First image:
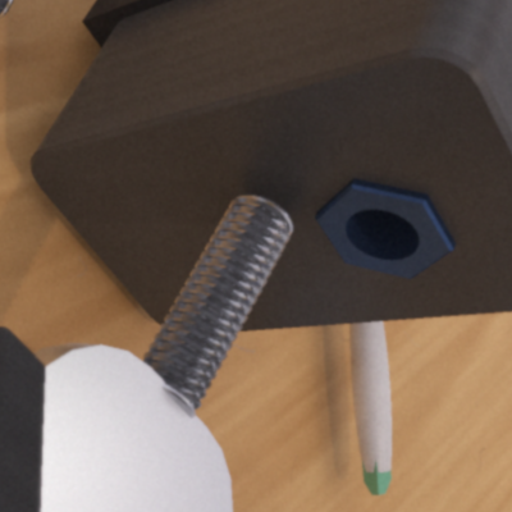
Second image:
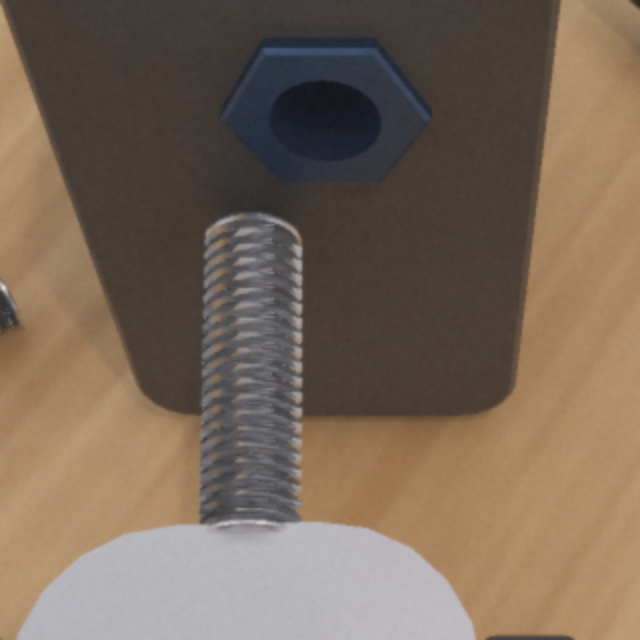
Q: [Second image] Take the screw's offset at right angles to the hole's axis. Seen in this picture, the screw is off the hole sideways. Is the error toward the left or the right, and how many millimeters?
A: Toward the left, 6.3 mm

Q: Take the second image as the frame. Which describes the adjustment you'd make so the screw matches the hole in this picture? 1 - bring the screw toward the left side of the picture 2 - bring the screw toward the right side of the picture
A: 2

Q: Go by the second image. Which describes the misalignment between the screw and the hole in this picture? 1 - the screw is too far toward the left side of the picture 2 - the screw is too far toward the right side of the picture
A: 1

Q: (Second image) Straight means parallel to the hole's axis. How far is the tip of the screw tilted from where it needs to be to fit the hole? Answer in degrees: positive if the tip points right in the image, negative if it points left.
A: -2.4°

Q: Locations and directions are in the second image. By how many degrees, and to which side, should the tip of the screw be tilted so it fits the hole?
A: 2.4° to the right

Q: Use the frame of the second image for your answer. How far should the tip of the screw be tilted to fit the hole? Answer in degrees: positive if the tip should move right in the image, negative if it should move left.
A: +2.4°

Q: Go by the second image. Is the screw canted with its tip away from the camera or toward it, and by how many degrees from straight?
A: Tip toward the camera, 7.0°

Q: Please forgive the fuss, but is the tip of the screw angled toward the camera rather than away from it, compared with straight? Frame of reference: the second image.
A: Yes

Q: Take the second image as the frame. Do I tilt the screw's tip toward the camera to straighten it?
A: No.

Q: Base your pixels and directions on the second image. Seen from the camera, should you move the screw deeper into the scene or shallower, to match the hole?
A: Shallower

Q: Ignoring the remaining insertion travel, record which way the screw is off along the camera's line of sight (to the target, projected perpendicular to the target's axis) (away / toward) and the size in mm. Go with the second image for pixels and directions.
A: Away, 15.6 mm
